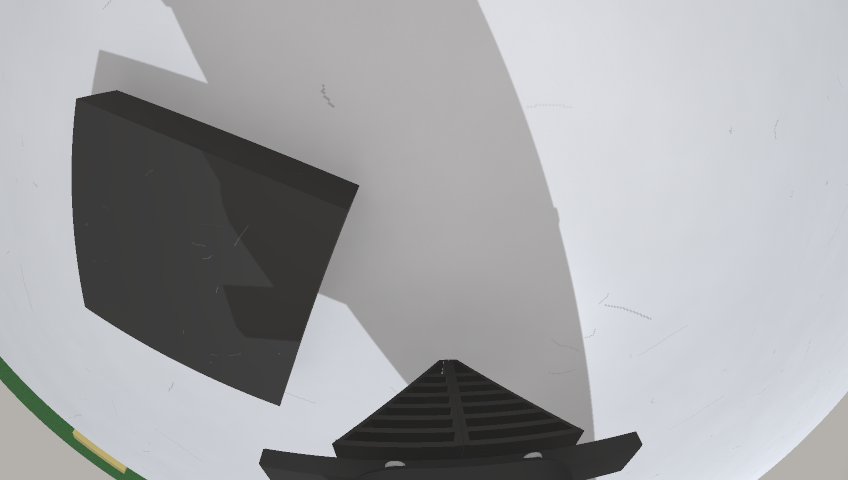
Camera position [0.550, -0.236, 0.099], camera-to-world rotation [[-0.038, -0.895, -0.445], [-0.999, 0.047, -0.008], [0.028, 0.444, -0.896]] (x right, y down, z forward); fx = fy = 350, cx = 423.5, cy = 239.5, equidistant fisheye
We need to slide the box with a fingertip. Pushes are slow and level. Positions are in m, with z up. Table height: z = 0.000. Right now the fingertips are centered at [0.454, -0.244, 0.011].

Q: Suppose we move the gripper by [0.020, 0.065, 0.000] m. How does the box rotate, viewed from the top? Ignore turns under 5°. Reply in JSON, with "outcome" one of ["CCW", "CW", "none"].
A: {"outcome": "CW"}

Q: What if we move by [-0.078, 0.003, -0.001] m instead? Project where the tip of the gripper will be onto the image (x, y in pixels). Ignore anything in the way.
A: [439, 461]

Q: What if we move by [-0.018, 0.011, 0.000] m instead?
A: [420, 397]
